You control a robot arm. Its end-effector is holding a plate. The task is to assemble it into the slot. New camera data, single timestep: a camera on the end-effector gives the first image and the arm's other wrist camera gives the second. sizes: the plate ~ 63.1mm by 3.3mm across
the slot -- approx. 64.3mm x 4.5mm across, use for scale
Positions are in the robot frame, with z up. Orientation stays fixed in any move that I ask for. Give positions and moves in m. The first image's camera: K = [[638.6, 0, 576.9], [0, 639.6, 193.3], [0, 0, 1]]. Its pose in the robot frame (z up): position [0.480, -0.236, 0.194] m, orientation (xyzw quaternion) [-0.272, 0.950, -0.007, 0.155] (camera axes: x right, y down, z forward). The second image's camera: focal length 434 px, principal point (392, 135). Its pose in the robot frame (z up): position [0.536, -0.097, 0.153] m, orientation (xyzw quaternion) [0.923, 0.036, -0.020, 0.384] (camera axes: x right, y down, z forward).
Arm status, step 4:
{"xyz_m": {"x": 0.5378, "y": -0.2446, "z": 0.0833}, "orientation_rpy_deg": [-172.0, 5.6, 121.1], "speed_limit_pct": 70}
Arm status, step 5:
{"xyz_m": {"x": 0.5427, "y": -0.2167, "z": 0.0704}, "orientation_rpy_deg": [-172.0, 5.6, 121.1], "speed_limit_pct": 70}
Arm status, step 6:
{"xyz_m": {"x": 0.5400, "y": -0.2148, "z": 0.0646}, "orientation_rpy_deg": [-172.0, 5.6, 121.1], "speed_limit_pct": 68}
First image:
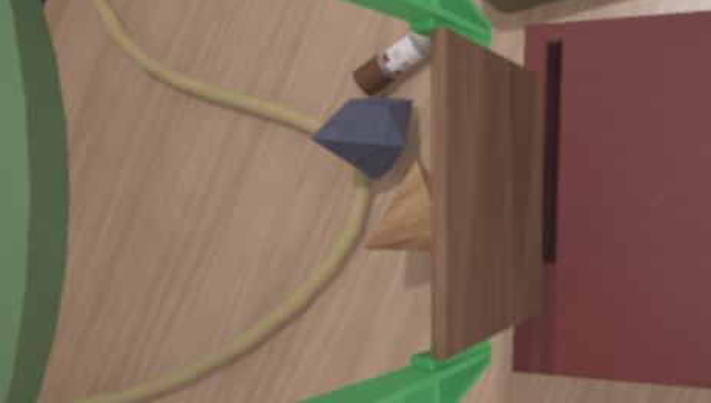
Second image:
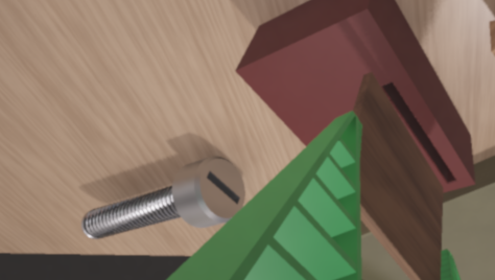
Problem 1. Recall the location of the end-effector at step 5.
{"x": 0.5427, "y": -0.2167, "z": 0.0704}
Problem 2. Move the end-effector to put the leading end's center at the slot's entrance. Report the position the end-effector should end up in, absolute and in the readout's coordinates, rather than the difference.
{"x": 0.5471, "y": -0.2263, "z": 0.0537}
